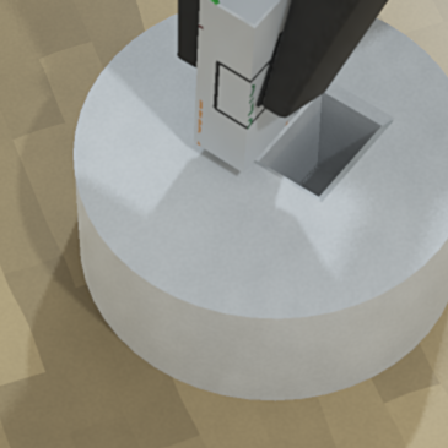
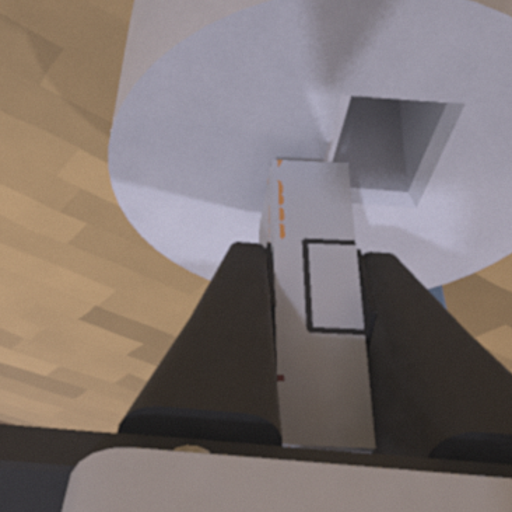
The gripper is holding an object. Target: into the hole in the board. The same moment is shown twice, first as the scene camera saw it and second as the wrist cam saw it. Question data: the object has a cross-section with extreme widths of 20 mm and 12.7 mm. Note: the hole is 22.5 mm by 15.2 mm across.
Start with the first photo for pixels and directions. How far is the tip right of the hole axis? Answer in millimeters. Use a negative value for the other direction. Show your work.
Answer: Tip at [247, 126], hole at [320, 137]
Gap along the axis ≈ 3.2 mm
Pushed straight in, it lands at [246, 135]
Its miss has a component of 73.9 px left
Scale that way ≈ 4.85 px/mm
Offset = 73.9 / 4.85 = 15.2 mm
Final answer: -15.2
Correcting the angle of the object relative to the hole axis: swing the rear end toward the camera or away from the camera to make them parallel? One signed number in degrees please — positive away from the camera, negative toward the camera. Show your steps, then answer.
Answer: If it were straight, the object would be seen about 36° from end-on
It's seen about 35° from end-on
Its rear end leans 36 - 35 = 1° toward the camera, so its tip points away from the camera
Final answer: 1
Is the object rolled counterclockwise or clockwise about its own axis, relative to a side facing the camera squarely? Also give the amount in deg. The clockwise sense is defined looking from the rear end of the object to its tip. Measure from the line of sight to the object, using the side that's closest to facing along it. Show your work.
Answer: Across its tip, its midline runs from [222, 111] to [272, 142]
Square to the camera, that would run from [216, 124] to [278, 128]
So it's rolled about 32° clockwise
Final answer: clockwise, 32°
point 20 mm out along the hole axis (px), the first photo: [324, 79]
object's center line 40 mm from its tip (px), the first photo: [256, 8]
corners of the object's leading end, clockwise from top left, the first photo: [250, 80], [300, 110], [243, 174], [193, 143]
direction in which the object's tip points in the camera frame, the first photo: [0.02, 0.51, 0.86]
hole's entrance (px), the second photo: [382, 156]
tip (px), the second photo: [300, 197]
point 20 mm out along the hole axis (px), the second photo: [390, 253]
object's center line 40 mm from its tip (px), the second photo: [311, 408]
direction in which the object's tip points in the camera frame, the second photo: [0.04, -0.85, 0.52]
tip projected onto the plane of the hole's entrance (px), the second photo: [300, 183]
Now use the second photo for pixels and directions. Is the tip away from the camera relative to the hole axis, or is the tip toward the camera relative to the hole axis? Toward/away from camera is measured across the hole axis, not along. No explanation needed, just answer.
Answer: away
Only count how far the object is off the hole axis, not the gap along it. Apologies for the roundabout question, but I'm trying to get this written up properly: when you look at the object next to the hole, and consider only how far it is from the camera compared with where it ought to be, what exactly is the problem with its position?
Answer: It's too far from the camera
